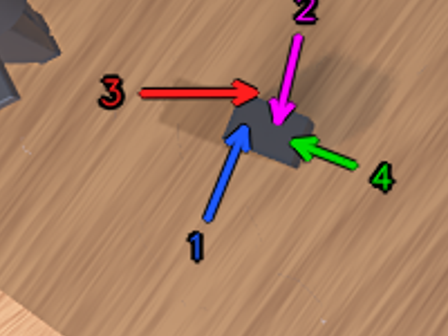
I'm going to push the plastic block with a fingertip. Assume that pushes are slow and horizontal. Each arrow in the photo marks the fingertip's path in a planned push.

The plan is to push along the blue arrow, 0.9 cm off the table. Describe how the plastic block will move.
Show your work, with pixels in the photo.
The push goes from (207, 218) to (244, 128).
In the photo, it goes mostly up.
The center of mass is at (270, 131).
The push's line passes left of the center of mass.
Pushing up, left of the center of mass, turns it clockwise.
Answer: It slides, and turns clockwise by about 40° (seen from above).
